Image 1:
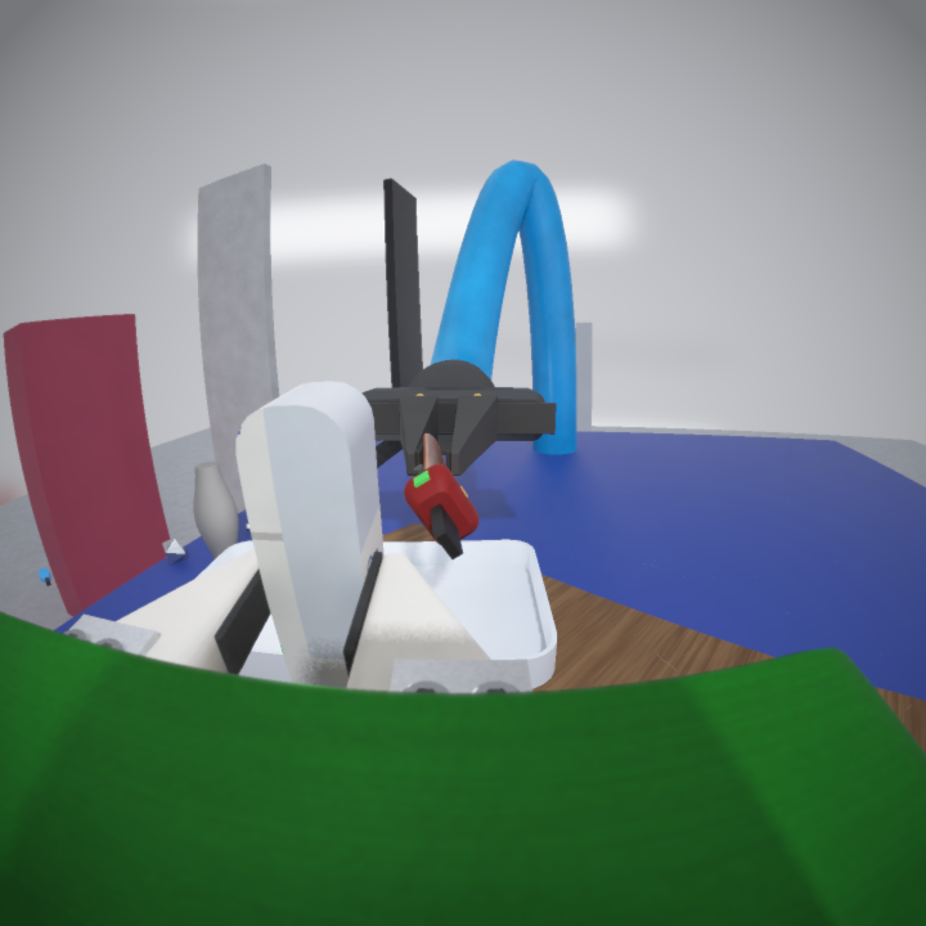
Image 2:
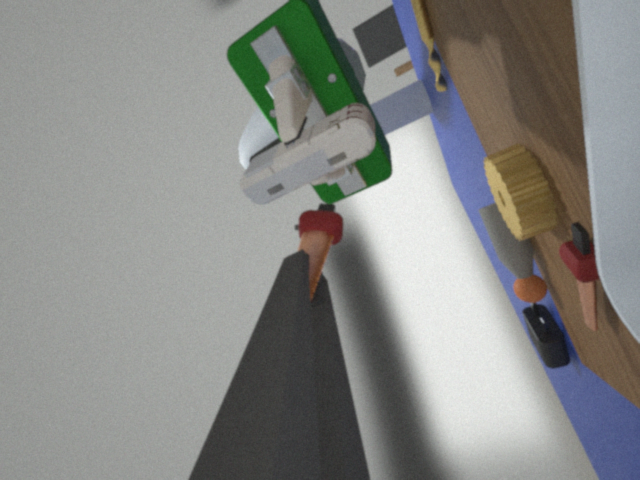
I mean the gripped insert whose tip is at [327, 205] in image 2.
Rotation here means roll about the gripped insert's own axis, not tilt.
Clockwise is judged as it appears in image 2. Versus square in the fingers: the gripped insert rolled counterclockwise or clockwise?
clockwise
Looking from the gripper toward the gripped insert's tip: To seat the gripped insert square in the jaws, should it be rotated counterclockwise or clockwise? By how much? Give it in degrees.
31° counterclockwise
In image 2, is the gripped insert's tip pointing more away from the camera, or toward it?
away
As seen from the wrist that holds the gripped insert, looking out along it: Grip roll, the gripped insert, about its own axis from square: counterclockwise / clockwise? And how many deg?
31° clockwise
